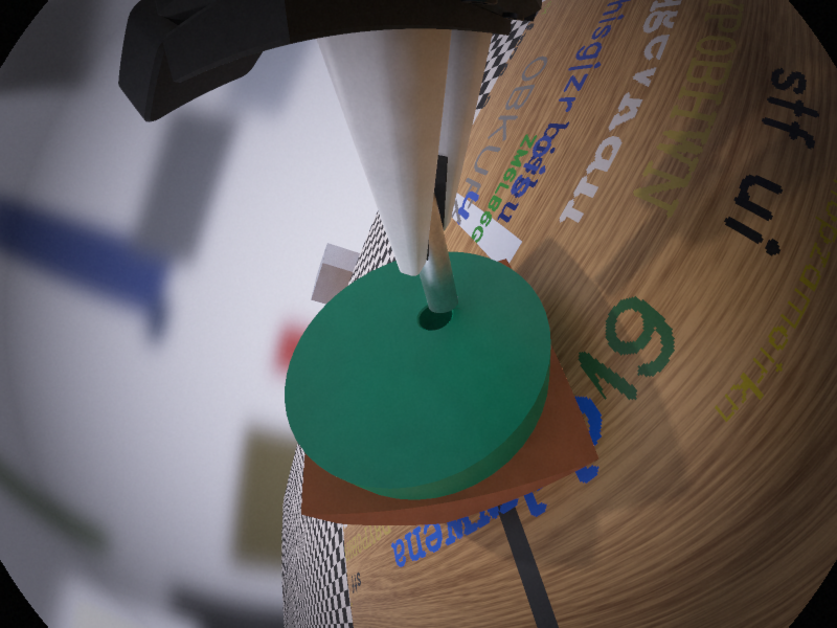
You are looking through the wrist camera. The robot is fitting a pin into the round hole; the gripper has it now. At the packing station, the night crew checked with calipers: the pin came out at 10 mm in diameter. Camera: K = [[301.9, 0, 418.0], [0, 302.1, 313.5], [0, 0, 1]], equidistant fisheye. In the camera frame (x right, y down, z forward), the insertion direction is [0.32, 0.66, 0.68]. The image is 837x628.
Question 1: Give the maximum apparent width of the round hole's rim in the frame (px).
35 px
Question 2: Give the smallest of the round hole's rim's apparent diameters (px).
24 px
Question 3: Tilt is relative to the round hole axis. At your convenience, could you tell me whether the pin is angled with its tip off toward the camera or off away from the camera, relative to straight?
Toward
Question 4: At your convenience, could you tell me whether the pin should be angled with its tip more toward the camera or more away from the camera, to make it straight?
Away
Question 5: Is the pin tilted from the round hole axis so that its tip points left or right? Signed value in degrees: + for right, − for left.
-6
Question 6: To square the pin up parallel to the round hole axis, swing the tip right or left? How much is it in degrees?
right, 6°
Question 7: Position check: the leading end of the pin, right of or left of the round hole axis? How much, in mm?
right, 4 mm
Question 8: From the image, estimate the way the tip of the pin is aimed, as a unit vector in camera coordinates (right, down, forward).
[0.24, 0.76, 0.61]
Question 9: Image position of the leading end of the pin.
[443, 303]
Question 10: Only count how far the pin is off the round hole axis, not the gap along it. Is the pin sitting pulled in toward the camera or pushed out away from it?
Pushed out away from the camera, 2 mm.
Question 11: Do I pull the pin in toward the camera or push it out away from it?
Pull it in toward the camera, 2 mm.
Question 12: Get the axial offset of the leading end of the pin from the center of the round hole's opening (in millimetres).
2 mm
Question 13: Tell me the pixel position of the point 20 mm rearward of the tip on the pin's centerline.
[430, 249]
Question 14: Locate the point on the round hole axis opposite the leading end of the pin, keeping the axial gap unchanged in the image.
[432, 310]
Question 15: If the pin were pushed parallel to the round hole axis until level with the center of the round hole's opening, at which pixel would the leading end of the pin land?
[445, 307]
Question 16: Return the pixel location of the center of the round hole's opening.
[434, 315]
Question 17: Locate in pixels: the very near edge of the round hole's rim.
[439, 327]
